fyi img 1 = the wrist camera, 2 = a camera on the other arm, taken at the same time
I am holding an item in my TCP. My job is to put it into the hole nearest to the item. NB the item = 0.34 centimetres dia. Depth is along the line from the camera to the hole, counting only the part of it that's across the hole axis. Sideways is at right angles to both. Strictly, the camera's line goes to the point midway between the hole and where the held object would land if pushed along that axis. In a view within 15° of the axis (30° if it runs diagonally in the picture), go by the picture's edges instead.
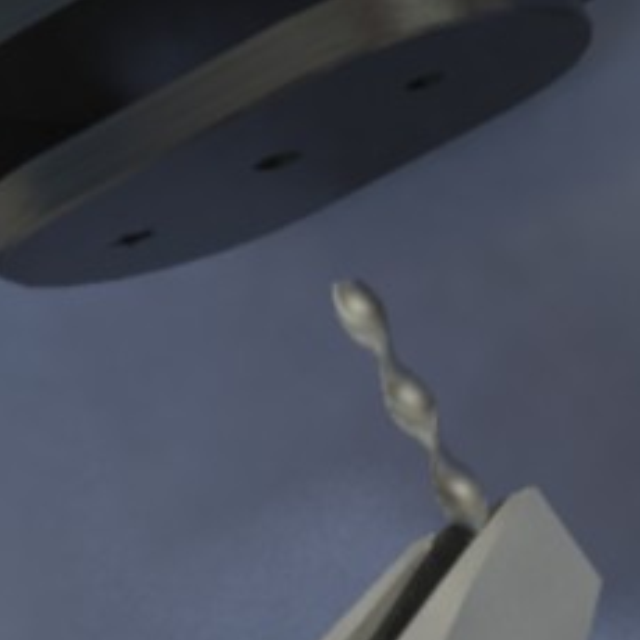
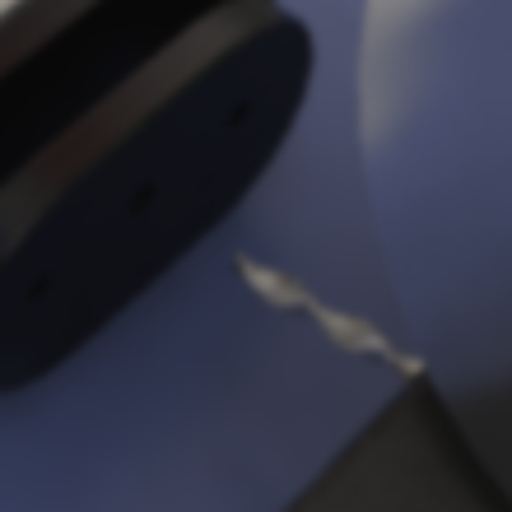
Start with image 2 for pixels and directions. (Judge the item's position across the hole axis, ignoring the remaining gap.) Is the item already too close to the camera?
No

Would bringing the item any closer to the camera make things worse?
No

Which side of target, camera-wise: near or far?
Far.

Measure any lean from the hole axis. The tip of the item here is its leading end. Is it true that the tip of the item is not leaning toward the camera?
No

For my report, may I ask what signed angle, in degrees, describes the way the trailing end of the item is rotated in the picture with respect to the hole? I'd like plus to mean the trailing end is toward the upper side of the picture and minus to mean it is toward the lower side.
+5°

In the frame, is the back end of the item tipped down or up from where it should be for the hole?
up

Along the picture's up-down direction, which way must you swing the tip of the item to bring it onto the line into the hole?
Upward
